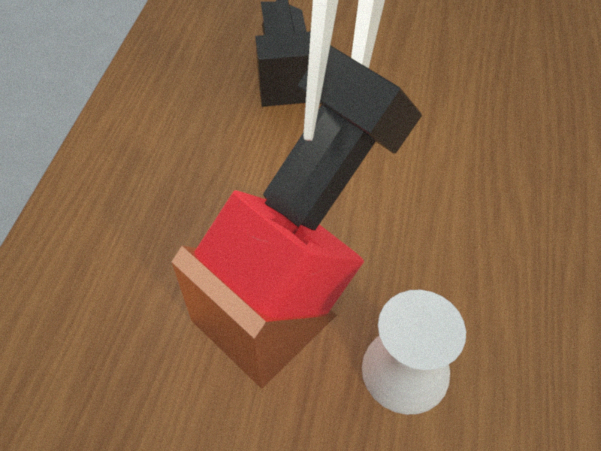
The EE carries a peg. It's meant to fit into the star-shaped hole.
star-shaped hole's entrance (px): (293, 229)
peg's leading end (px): (286, 214)
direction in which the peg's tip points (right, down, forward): [-0.55, 0.82, 0.16]
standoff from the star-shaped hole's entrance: 1.2 mm
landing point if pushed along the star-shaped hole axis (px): (285, 215)

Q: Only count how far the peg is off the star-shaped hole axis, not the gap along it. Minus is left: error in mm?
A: -8.2 mm

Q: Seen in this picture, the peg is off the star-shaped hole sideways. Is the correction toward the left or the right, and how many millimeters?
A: Toward the right, 8.2 mm

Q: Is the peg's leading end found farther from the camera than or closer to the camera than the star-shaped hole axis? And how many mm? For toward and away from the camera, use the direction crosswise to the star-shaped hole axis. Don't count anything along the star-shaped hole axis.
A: Unclear from this view: somewhere between 11.0 mm farther and 25.0 mm farther. I'd look again from closer, or from another side.

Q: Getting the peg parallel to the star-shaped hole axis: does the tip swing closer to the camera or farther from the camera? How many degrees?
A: 0.3° farther

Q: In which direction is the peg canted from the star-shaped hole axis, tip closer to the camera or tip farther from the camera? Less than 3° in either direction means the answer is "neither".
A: neither
